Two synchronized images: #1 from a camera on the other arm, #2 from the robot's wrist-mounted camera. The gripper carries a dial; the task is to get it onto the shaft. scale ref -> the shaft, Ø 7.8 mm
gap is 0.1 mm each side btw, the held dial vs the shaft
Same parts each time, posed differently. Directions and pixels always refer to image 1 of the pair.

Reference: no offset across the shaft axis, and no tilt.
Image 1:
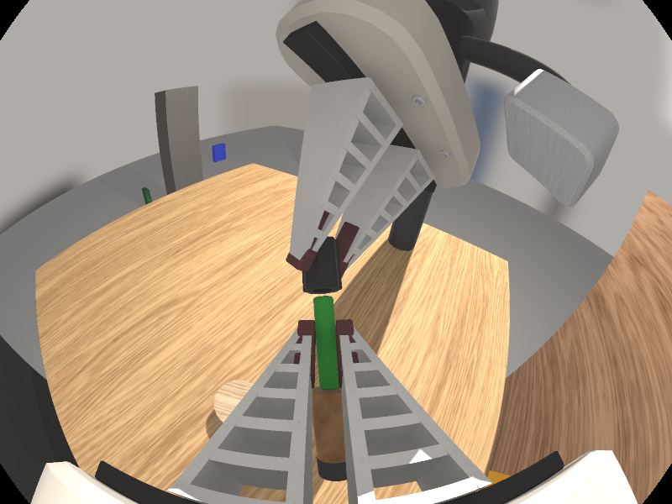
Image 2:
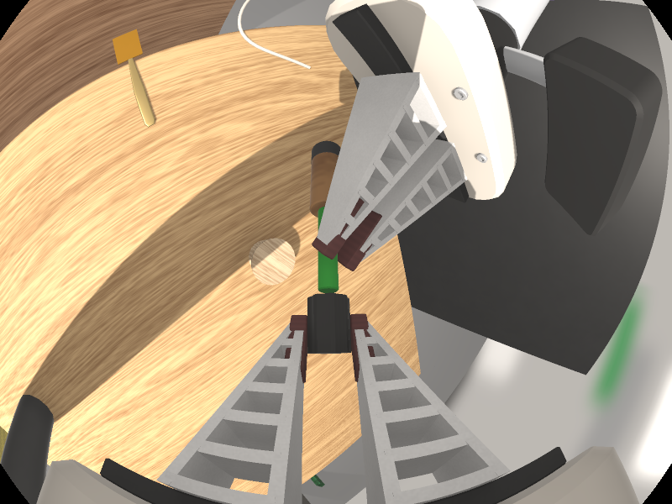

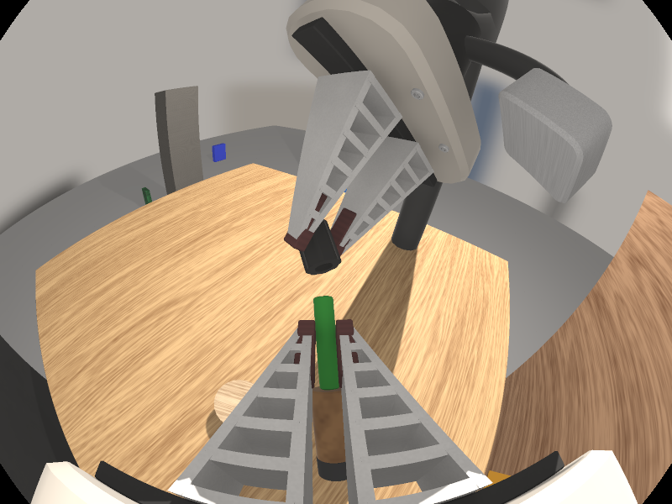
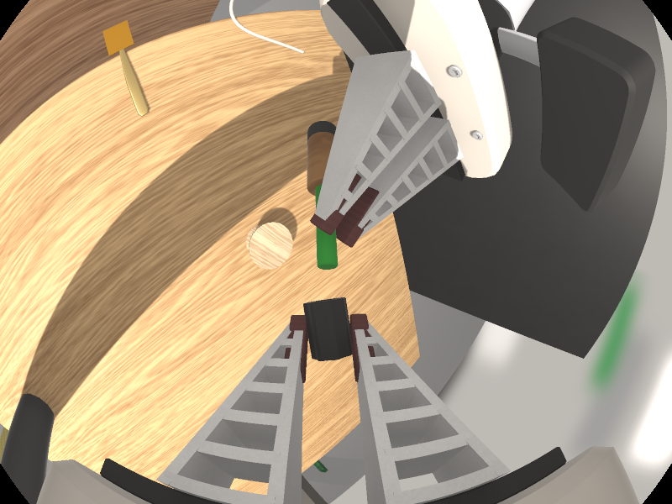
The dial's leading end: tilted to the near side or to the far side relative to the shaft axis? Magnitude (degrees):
near side, 3°
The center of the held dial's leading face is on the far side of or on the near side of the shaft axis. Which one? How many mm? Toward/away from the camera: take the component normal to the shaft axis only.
far side, 1 mm
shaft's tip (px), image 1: (323, 297)
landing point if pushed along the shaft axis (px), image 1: (325, 297)
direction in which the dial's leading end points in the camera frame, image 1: [0.32, 0.87, -0.37]

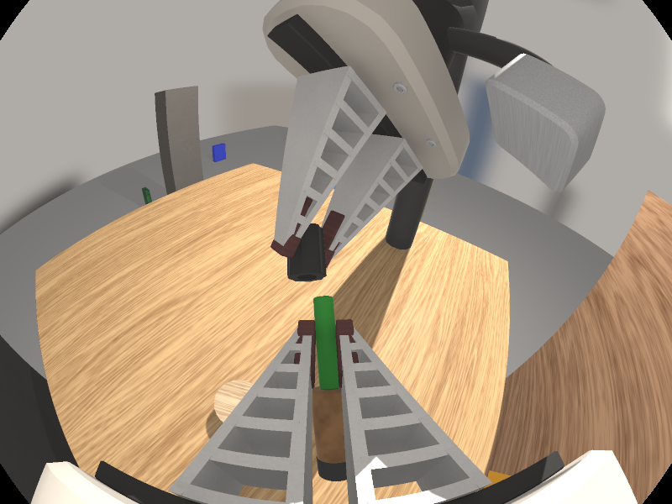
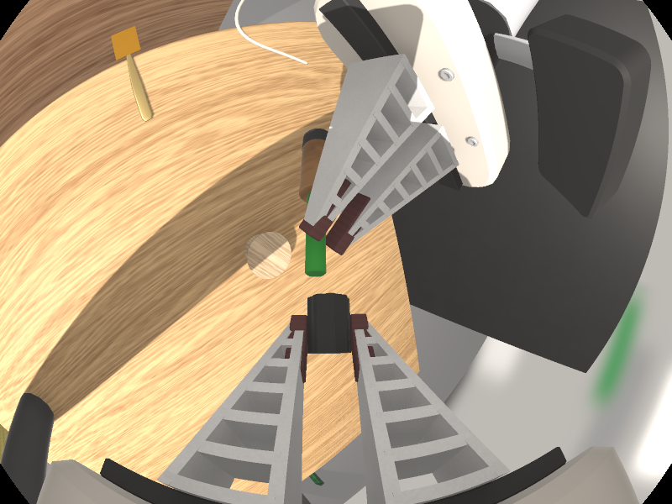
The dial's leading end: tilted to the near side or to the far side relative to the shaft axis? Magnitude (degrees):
0°
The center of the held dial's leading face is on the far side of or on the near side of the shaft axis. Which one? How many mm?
near side, 1 mm
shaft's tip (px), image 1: (323, 297)
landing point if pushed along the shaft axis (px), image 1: (308, 297)
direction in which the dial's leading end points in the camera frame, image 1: [0.08, 0.94, -0.34]

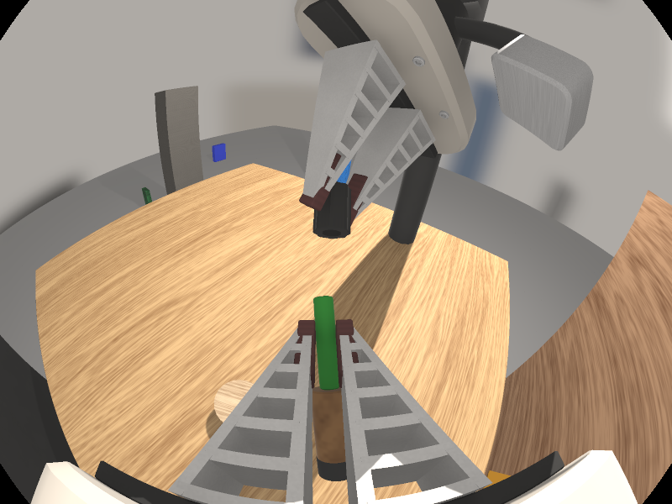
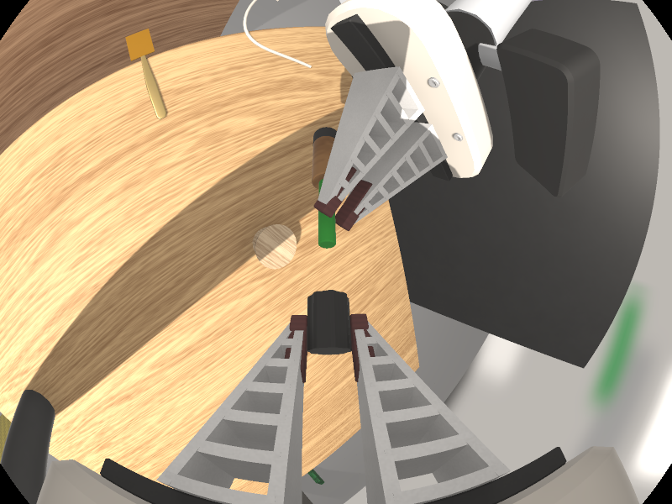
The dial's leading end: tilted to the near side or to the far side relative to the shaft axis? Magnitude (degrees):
far side, 5°
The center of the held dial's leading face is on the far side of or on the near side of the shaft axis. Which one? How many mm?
near side, 4 mm
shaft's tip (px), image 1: (323, 297)
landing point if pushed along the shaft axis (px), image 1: (336, 294)
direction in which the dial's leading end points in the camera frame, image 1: [-0.04, 0.96, -0.26]

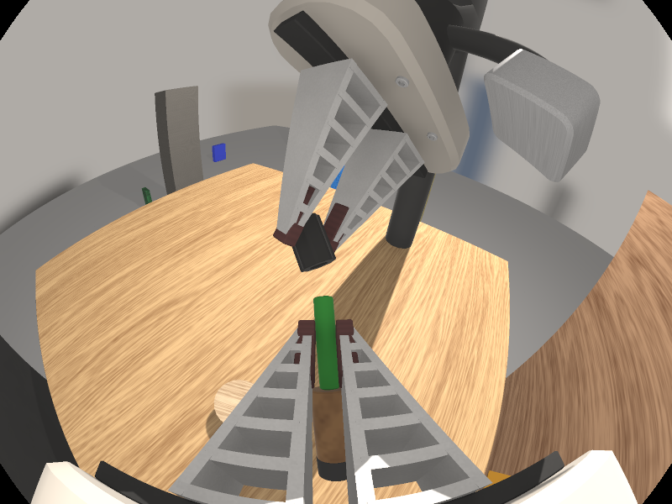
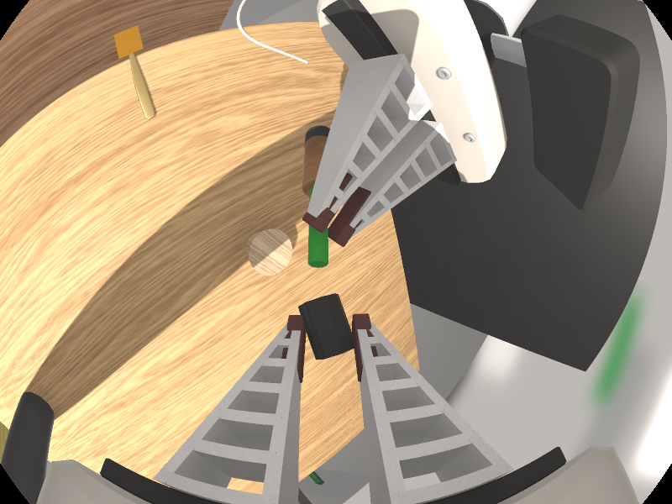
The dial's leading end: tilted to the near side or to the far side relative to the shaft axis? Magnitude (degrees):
far side, 9°
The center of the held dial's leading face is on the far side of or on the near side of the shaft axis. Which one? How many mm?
far side, 1 mm
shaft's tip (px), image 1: (323, 297)
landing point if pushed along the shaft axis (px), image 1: (320, 297)
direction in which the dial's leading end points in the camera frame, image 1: [0.36, 0.92, -0.16]
